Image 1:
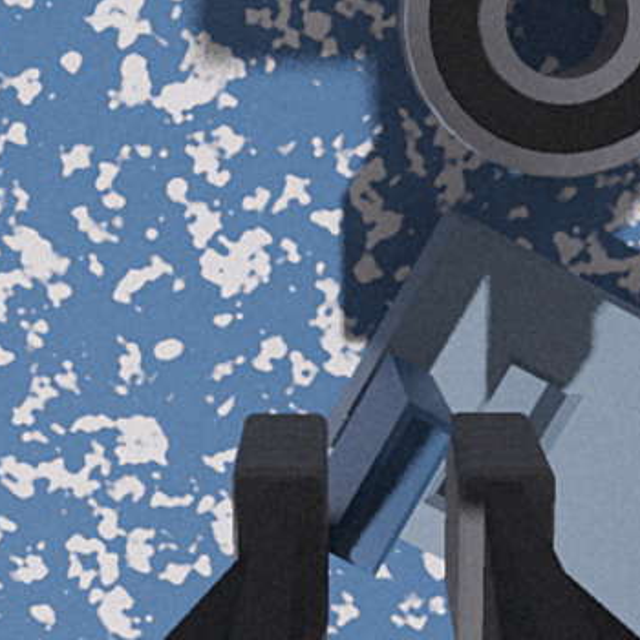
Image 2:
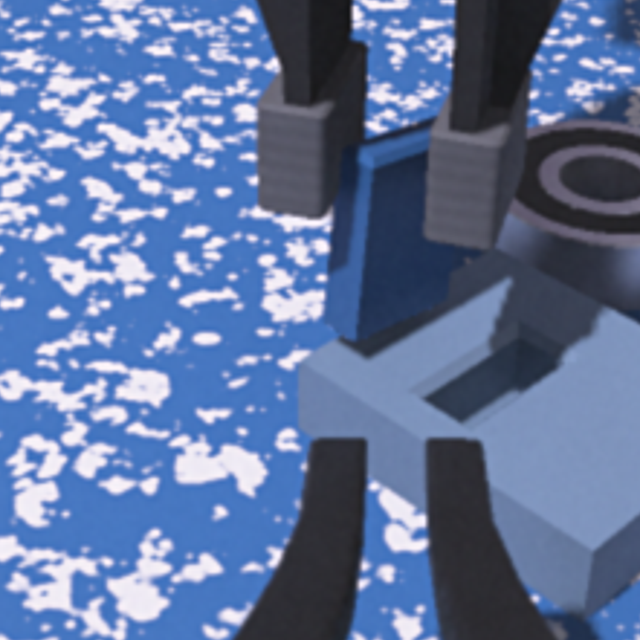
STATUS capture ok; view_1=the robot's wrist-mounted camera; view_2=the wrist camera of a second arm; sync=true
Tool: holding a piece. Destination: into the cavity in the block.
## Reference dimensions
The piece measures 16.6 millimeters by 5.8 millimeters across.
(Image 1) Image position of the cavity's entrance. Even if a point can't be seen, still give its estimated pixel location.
[502, 448]
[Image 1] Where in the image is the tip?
[375, 423]
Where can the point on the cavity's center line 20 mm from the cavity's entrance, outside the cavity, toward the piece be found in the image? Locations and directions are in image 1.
[531, 521]
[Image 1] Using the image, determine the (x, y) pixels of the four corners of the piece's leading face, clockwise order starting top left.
[391, 360], [421, 377], [358, 485], [328, 469]
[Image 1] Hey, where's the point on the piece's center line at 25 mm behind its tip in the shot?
[392, 492]
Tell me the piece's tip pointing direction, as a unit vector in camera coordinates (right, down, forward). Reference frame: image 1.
[-0.01, -0.07, 1.00]
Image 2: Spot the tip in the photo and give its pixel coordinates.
[385, 316]
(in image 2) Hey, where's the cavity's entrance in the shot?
[495, 372]
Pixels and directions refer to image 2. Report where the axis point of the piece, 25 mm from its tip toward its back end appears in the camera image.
[405, 136]
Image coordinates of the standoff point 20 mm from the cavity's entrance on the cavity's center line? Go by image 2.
[510, 236]
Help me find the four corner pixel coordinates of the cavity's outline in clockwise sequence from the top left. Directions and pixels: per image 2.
[421, 390], [519, 328], [567, 355], [469, 420]
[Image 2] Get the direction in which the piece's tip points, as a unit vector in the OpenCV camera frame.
[-0.10, 0.88, 0.46]
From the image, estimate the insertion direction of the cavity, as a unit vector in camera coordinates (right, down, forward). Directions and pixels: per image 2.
[-0.05, 0.84, 0.53]
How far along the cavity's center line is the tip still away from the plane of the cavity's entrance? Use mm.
2.3 mm
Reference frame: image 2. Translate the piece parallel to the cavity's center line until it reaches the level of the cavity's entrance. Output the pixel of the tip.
[384, 331]
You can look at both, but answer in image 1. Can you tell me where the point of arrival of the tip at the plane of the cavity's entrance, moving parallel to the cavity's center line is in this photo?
[374, 416]
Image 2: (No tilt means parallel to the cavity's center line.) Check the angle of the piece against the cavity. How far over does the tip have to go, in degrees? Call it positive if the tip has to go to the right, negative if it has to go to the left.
+3°
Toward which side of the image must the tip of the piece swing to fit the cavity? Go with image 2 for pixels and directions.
Right
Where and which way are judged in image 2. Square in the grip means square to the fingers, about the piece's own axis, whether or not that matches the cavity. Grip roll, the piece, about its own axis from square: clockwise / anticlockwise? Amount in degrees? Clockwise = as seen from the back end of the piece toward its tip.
Clockwise, 30 deg
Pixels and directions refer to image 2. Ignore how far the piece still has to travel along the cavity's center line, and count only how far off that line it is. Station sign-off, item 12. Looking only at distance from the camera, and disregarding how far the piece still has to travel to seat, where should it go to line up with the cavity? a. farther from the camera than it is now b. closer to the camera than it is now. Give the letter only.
b
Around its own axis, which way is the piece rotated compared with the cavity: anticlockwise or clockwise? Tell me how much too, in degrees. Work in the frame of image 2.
Clockwise, 1 deg
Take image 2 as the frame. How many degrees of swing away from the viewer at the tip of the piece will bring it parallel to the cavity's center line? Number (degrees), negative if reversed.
5
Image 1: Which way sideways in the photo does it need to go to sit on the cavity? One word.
right
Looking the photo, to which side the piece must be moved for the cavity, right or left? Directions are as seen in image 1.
Right
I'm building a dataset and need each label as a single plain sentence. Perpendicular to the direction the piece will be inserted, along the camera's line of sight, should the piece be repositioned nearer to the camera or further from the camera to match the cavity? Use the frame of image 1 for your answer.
It should be repositioned further from the camera.
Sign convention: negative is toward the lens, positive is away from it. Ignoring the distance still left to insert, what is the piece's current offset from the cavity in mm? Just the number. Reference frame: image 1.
-7.6
